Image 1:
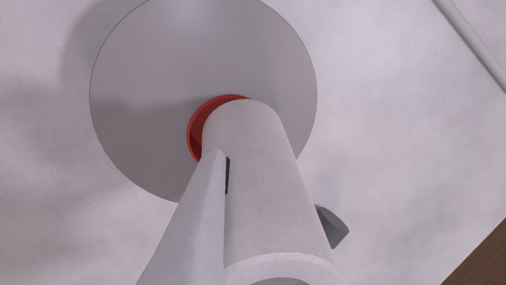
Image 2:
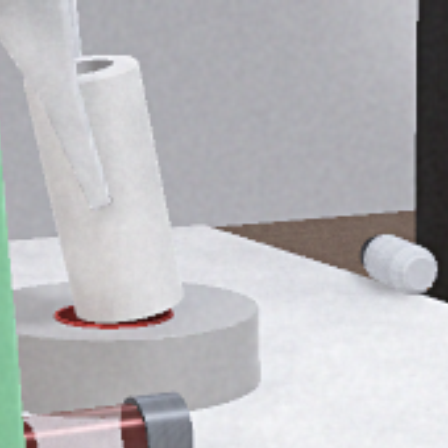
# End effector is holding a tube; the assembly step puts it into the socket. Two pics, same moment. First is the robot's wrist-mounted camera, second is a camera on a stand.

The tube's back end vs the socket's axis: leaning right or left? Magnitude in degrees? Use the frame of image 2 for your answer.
9 deg left

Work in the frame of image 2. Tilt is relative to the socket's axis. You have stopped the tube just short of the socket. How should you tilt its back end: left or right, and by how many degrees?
Right, 9°

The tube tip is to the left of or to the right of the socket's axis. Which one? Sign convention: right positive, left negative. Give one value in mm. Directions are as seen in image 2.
5.5

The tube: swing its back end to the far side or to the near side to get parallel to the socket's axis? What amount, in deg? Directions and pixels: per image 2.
6 deg to the far side

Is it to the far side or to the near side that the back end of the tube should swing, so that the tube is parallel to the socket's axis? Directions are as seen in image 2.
far side

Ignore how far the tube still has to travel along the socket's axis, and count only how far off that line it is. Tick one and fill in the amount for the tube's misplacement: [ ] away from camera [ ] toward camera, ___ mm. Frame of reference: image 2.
Toward camera, 1.5 mm

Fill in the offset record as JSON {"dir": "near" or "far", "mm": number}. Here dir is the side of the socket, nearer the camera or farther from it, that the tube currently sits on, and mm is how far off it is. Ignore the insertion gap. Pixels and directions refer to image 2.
{"dir": "near", "mm": 1.5}
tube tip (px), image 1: (243, 135)
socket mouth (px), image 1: (230, 137)
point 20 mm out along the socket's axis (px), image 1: (236, 155)
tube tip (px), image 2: (129, 303)
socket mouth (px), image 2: (114, 313)
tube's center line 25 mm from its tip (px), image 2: (114, 232)
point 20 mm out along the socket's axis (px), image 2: (111, 254)
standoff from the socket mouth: 3.6 mm
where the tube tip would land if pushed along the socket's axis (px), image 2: (130, 313)
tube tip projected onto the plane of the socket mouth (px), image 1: (241, 133)
